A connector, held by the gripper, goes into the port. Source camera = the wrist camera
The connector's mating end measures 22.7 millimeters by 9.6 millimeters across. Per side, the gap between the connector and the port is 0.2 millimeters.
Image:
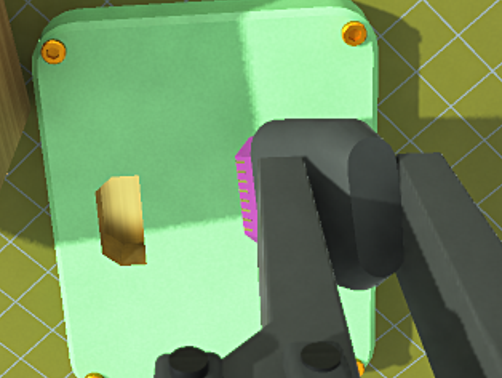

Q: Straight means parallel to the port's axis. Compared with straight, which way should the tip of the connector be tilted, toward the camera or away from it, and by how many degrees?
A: Toward the camera, 25°

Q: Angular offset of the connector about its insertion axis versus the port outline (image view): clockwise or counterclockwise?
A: clockwise

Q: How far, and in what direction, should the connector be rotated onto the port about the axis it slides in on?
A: 2 degrees counterclockwise

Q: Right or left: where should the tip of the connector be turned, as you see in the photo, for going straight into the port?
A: right

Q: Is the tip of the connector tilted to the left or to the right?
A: The tip is tilted to the left.

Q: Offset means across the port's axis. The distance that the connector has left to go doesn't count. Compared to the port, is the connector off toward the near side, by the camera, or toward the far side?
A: Toward the near side, 15.2 mm.

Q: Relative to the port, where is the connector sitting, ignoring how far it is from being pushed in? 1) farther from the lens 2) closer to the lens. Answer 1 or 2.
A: 2

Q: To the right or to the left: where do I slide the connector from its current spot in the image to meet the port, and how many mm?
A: To the left, 29.9 mm

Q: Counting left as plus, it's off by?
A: -29.9 mm

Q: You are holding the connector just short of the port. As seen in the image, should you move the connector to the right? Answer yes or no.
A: No
